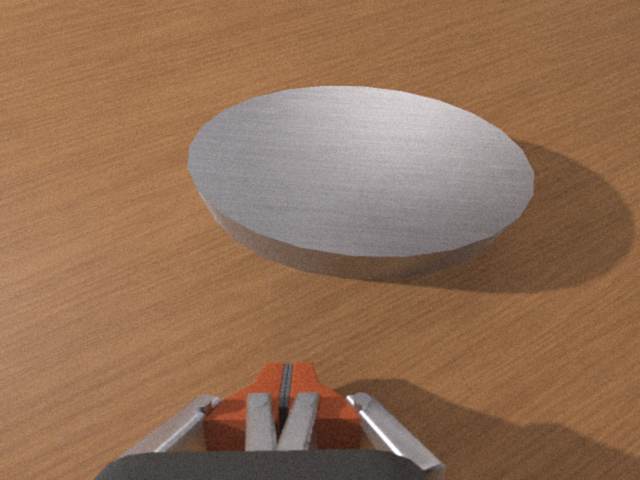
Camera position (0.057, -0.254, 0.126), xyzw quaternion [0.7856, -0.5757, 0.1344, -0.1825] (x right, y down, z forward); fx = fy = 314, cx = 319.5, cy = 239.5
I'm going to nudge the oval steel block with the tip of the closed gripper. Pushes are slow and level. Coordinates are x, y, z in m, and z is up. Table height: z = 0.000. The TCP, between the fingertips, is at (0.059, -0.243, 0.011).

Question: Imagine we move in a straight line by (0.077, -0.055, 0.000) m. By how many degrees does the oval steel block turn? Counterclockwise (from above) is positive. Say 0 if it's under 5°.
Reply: 15

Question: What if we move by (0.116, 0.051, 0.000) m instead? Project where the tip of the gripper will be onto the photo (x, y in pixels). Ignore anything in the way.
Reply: (272, 109)

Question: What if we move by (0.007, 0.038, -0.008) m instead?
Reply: (204, 326)

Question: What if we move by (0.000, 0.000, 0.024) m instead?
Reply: (282, 373)

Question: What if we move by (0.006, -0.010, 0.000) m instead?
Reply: (324, 368)

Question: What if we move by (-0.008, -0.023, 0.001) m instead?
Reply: (349, 426)
